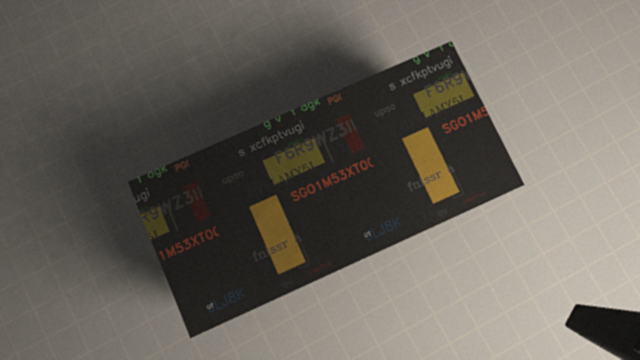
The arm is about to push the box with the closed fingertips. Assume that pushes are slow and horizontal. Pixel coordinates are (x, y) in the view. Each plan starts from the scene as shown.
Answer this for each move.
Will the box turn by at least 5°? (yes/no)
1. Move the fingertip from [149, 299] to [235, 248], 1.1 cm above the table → no
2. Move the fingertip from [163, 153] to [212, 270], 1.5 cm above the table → yes
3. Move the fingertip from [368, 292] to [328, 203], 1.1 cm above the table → no
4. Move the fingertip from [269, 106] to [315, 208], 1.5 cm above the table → yes
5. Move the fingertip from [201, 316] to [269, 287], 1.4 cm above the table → yes
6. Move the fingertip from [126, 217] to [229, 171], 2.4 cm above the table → yes
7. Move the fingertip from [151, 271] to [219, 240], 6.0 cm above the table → no
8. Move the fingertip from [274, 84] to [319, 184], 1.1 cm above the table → no
